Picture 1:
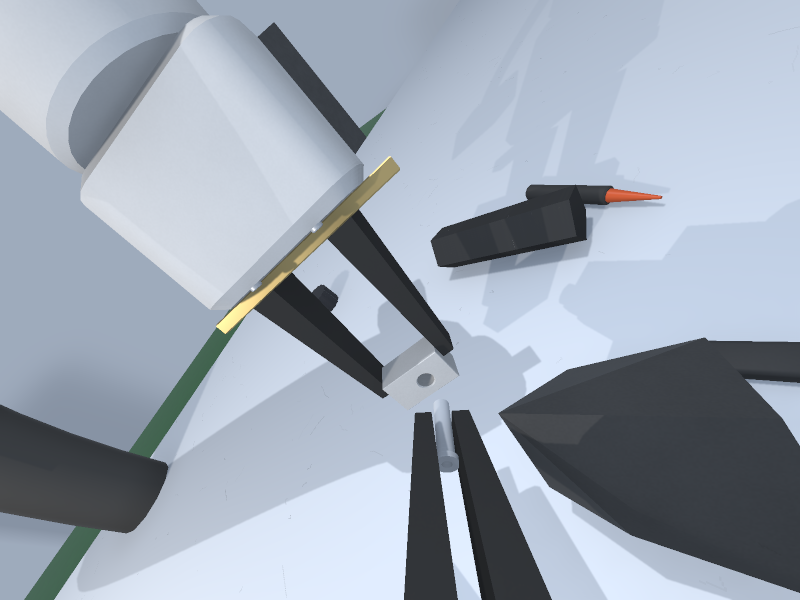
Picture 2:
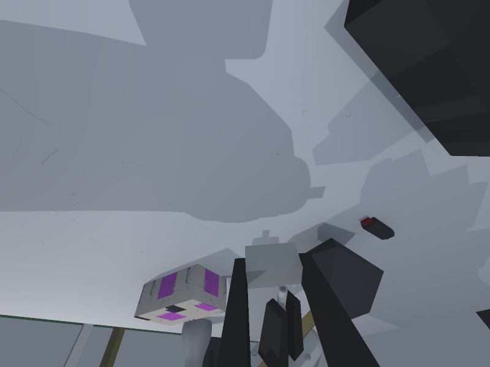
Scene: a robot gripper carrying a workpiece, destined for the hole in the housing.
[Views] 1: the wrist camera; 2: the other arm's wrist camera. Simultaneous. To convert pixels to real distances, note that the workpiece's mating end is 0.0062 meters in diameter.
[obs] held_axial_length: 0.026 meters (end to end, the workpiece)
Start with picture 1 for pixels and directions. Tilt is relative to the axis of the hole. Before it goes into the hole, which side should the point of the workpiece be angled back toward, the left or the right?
It should be angled back toward the left.
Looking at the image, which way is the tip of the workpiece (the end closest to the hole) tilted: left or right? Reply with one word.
right
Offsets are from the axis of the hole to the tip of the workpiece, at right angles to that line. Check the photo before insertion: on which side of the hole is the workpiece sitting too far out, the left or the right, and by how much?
The right, 4.2 mm
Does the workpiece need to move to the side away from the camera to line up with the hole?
Yes
